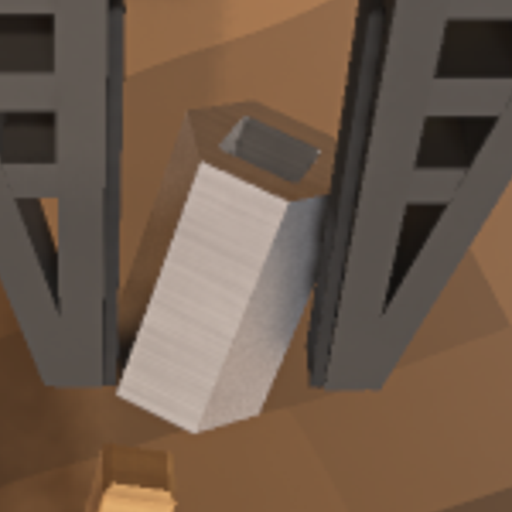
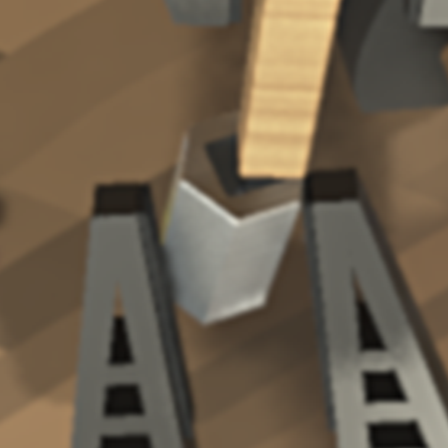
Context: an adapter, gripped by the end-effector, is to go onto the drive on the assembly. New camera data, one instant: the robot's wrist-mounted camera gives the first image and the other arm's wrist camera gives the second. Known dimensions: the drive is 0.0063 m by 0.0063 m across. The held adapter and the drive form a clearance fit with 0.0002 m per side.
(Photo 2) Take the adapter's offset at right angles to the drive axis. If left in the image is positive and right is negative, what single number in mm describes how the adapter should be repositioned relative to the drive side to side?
-2 mm

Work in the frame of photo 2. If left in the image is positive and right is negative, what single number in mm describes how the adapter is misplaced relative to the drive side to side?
+2 mm

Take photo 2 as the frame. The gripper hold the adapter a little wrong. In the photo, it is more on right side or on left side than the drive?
Left side

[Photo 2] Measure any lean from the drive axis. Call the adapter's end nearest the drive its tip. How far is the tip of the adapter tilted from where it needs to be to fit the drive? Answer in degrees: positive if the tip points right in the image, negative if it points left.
+5°

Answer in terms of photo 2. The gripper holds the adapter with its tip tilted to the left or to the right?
The tip is tilted to the right.

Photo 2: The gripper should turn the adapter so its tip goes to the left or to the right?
So the tip goes to the left.

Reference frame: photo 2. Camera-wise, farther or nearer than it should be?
Farther

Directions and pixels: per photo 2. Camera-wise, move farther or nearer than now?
Nearer

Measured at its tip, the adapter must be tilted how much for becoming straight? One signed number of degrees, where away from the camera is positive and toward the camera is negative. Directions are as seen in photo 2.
+3°
